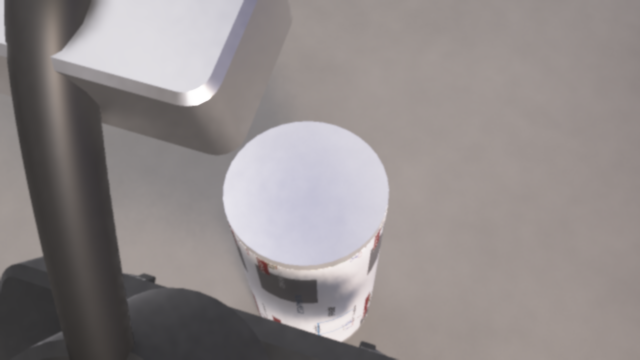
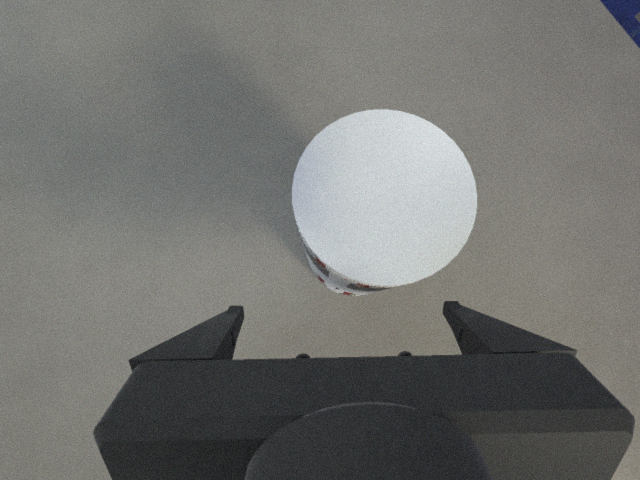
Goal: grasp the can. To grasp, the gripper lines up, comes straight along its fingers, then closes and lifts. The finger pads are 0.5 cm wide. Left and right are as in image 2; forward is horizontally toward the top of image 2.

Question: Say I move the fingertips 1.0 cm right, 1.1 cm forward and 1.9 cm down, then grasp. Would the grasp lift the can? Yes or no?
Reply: No

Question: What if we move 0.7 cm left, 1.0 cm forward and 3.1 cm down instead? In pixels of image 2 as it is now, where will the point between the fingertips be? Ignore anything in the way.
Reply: [328, 291]

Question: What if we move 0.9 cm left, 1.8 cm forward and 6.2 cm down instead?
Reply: [324, 281]

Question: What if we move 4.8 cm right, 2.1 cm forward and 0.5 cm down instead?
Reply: [436, 268]

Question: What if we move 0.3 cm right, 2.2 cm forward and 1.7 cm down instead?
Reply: [346, 268]
